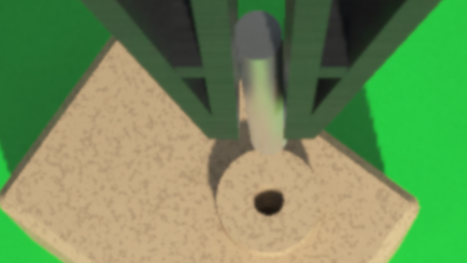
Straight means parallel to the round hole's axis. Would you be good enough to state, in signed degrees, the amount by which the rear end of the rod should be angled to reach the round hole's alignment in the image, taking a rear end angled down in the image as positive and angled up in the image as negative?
-3°

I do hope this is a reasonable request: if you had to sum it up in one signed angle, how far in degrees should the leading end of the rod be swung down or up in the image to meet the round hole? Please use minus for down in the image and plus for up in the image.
-3°

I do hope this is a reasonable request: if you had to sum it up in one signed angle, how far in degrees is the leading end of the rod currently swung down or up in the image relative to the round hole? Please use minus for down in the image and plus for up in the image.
+3°
